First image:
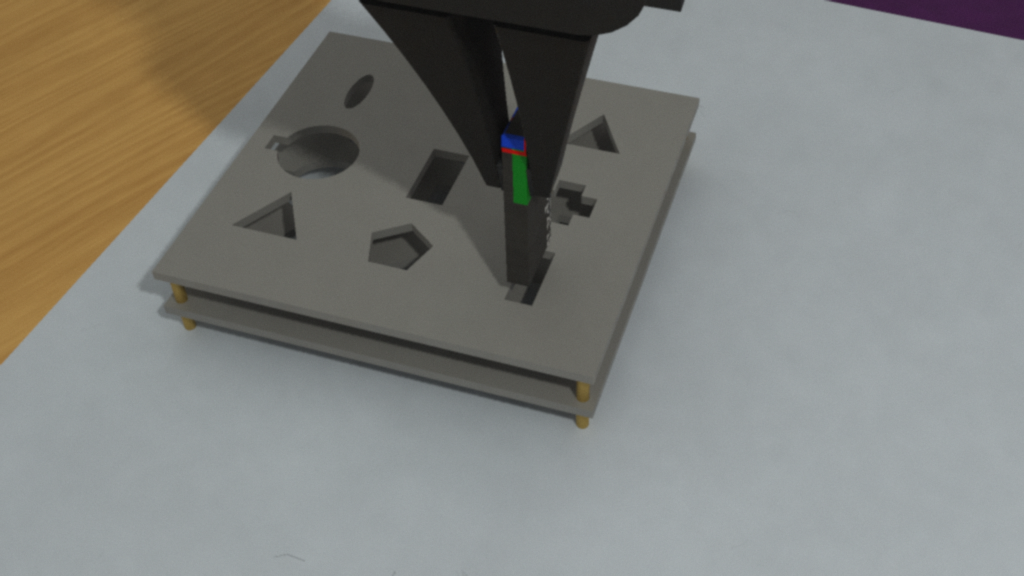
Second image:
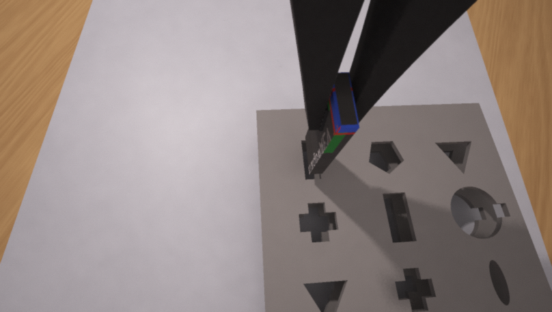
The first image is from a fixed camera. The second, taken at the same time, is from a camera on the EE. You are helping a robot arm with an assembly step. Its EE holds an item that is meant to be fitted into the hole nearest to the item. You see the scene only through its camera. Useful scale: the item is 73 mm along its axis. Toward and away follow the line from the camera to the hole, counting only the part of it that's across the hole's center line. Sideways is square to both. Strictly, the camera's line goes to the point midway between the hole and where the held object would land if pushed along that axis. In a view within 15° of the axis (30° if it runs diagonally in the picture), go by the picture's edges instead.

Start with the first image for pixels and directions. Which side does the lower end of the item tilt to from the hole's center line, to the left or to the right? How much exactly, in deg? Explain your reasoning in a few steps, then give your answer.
Lower end at (529, 261)
50 mm back along its center line: (527, 162)
If it were straight, that would be at (526, 163)
The difference has a component of 0.8 px to the right
At about 2.79 px/mm, that's 0.8 / 2.79 = 0.3 mm
Its top leans asin(0.3 / 50) = 0° that way
Final answer: 0 deg

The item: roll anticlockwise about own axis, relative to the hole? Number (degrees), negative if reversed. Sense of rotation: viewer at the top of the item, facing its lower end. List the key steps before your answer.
Across its lower end, its midline runs from (520, 259) to (537, 263)
Matched to the hole, that would run from (520, 259) to (537, 263)
So it's rolled about 0°
Final answer: 0
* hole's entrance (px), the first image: (530, 275)
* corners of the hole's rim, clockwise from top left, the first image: (528, 247), (555, 252), (532, 305), (504, 299)
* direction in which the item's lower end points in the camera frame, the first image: [0.02, 0.69, 0.72]
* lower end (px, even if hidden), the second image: (313, 155)
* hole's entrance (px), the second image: (310, 159)
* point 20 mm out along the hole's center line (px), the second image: (316, 149)
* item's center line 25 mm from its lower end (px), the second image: (320, 141)
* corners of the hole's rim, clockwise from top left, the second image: (301, 140), (316, 139), (321, 178), (305, 179)
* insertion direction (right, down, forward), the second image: [-0.05, 0.34, 0.94]
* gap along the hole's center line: 8.0 mm
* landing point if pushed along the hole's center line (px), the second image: (311, 159)
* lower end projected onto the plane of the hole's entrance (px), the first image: (529, 275)

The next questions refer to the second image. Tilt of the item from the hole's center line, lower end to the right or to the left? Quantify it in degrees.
0 deg
